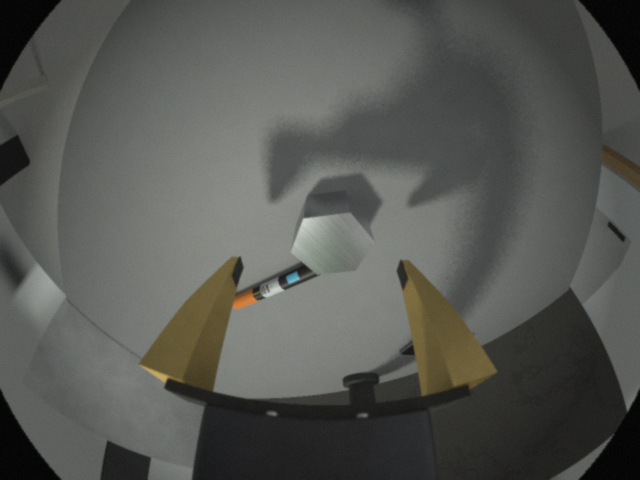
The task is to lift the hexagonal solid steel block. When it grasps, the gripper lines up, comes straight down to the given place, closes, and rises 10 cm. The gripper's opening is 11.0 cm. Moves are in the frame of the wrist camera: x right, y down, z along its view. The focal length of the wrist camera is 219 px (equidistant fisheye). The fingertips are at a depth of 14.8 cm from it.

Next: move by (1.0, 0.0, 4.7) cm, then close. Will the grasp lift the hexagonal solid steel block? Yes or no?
No

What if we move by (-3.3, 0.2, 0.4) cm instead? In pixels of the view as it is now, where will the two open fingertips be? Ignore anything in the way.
(205, 263) and (351, 268)

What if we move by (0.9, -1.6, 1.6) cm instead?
(260, 239) and (402, 241)
